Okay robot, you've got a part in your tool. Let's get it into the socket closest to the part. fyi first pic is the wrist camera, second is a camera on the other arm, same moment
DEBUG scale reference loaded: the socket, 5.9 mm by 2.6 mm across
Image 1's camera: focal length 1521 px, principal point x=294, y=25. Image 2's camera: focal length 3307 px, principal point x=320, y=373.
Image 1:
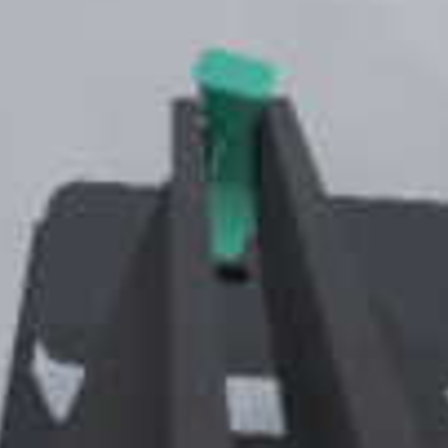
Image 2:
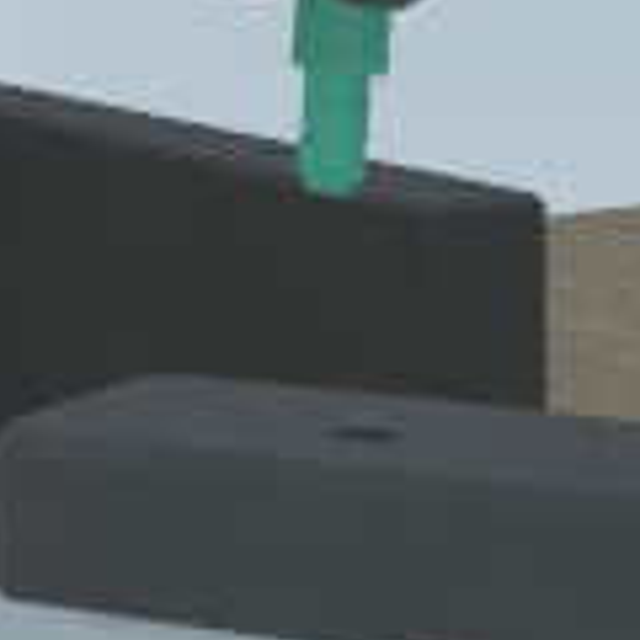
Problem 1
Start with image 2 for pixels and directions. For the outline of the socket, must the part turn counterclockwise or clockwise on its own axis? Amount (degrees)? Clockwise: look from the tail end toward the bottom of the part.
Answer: Unclear from this view: somewhere between 5° counterclockwise and 34° counterclockwise. A closer look or another angle would help.

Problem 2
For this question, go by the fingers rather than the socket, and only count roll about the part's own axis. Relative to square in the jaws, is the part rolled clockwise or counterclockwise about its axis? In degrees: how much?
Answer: Can't tell exactly from this view: somewhere between 30° clockwise and 0°. I'd look again from closer, or from another side.

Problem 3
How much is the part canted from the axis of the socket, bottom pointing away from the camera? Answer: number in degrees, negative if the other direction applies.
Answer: -1

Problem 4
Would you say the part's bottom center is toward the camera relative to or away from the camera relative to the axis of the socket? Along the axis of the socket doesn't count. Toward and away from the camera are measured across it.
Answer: toward

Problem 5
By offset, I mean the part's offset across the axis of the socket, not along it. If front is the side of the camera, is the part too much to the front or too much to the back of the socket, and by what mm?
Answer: Too much to the front, 4.1 mm.
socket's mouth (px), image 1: x=230, y=274
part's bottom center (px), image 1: x=222, y=251
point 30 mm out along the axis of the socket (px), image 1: x=219, y=183
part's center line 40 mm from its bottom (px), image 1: x=233, y=86
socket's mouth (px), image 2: x=364, y=434
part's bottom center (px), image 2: x=328, y=192
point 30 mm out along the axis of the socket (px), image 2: x=355, y=32
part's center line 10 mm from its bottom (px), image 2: x=339, y=53
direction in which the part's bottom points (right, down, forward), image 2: [-0.08, 0.98, 0.17]
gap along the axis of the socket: 18.9 mm
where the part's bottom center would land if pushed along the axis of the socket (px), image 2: x=335, y=447
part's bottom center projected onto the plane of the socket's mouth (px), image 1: x=228, y=304

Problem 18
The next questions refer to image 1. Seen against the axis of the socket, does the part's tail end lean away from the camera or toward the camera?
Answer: away

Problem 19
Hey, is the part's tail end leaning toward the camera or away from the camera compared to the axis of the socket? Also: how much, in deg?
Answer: away, 3°
